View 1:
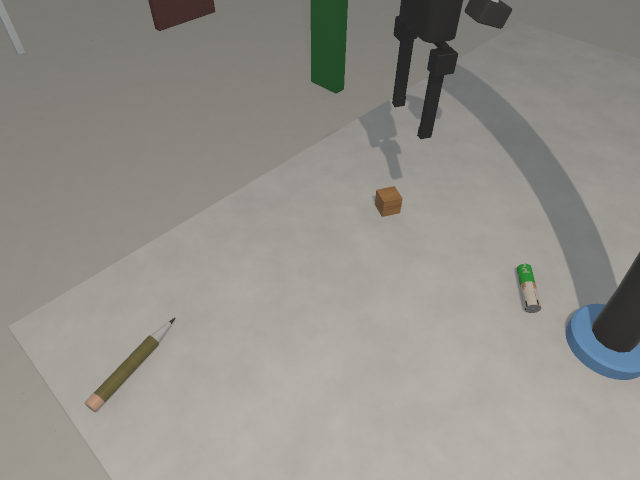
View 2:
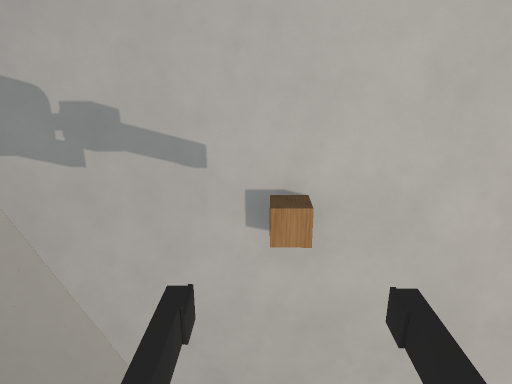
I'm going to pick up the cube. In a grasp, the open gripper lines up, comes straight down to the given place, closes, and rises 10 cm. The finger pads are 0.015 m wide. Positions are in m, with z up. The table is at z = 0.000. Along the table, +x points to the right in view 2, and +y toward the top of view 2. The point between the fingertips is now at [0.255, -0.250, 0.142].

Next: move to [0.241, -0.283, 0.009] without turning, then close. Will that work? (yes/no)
no

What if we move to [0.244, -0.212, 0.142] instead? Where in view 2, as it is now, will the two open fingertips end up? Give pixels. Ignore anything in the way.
[156, 203] and [366, 205]

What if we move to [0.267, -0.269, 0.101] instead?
[237, 285] and [381, 286]

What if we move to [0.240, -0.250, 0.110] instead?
[175, 258] and [330, 260]

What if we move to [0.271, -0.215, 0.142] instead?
[236, 211] and [447, 213]

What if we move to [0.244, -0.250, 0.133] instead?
[172, 286] and [351, 289]

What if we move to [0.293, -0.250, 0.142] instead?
[300, 302] and [495, 305]
